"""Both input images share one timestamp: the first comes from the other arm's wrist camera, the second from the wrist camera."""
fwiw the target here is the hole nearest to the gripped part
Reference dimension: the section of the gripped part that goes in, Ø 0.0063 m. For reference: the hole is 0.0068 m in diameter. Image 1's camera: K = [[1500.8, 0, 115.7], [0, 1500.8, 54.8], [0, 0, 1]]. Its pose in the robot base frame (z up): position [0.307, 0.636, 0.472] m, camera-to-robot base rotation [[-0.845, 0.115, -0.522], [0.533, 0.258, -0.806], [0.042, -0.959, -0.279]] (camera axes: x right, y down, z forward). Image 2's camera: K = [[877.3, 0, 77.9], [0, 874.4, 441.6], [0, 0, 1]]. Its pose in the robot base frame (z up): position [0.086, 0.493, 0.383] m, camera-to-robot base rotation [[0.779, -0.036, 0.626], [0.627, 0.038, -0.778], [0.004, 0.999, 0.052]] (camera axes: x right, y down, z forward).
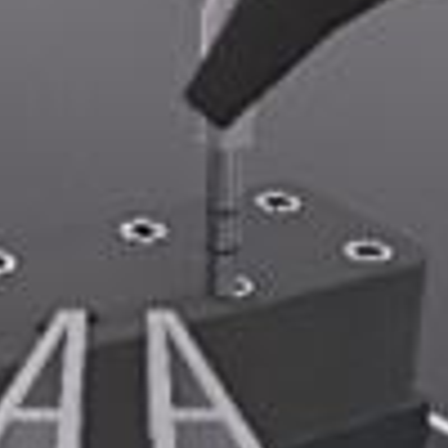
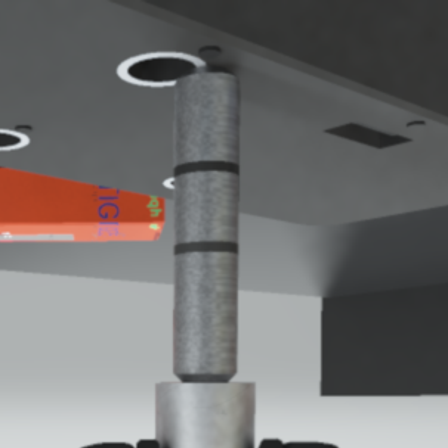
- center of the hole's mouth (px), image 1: [228, 285]
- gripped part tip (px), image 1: [219, 293]
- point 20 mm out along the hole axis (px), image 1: [235, 186]
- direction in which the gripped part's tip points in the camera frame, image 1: [-0.02, 0.96, 0.27]
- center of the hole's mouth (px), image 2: [161, 69]
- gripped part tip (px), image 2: [207, 73]
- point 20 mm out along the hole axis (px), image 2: [161, 278]
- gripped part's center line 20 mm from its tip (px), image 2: [205, 281]
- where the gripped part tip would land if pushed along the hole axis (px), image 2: [207, 71]
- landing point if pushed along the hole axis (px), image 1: [219, 294]

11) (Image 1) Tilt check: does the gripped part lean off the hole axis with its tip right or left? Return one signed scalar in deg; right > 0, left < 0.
1

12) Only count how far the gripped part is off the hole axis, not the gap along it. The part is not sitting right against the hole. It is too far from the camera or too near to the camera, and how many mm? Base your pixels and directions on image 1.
Too near to the camera, by 4.2 mm.

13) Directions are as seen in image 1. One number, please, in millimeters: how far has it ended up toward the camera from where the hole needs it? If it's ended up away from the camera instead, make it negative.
+4.2 mm

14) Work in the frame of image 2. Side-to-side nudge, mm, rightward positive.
-4.3 mm

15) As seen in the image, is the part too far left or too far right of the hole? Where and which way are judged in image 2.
Too far right
